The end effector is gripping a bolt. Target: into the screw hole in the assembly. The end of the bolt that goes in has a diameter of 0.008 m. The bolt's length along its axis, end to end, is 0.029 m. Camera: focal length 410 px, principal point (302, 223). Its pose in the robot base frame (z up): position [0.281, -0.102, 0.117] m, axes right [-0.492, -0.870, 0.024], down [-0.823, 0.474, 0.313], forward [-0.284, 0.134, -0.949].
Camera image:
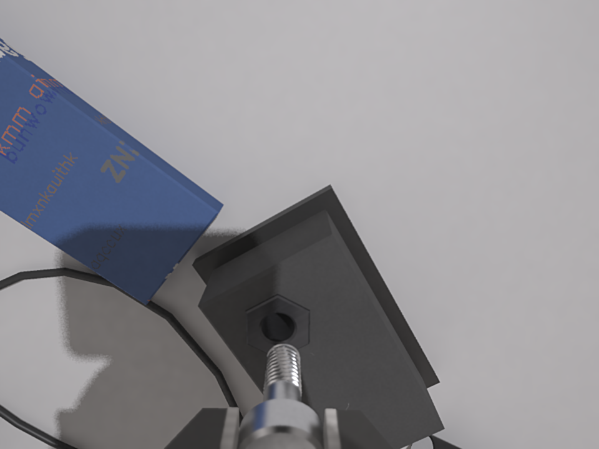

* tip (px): (283, 357)
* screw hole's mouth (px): (278, 328)
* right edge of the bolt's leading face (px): (299, 357)
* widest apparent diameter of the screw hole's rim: 34 px
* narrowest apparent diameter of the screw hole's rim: 29 px
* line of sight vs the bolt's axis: 36°
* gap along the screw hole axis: 7.1 mm
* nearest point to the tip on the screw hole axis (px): (276, 345)
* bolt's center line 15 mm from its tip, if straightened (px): (281, 403)
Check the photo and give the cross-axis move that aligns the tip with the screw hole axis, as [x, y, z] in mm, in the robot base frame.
[3.4, -0.3, 0.0]
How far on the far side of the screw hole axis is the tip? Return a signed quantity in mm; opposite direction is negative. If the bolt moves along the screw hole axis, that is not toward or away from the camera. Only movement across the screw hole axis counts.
3.0
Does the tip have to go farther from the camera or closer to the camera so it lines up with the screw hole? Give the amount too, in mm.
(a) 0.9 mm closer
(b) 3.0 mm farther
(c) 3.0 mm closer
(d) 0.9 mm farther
c
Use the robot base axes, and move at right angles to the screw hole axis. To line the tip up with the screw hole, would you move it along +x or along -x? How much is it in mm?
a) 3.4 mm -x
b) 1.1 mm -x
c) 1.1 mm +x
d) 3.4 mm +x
d
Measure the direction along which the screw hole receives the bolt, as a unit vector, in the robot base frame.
[0.00, 0.00, -1.00]
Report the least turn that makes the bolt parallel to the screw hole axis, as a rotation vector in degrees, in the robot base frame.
[0, 0, 0]
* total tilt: 0°
